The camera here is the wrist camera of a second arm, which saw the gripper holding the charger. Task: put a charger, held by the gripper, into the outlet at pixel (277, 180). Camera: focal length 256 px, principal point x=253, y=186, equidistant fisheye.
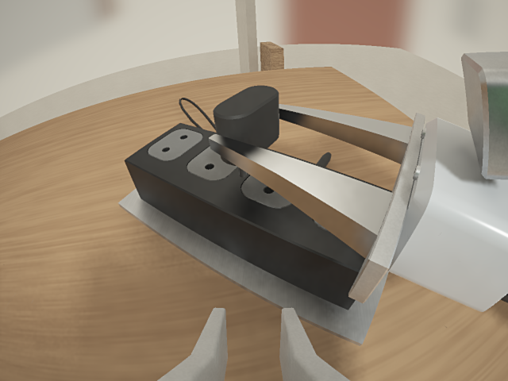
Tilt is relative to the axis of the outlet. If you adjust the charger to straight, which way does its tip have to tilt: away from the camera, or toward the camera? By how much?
Toward the camera, 2 degrees
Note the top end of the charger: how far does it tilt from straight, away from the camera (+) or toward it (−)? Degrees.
-2°
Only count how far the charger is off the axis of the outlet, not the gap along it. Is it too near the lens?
No
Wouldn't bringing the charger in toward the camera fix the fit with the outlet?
Yes
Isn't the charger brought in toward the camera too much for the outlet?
No
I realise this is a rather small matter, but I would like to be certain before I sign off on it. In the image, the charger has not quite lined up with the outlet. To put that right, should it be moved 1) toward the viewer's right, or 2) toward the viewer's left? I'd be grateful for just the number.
1
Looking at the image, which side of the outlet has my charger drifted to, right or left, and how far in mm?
Left, 14.0 mm
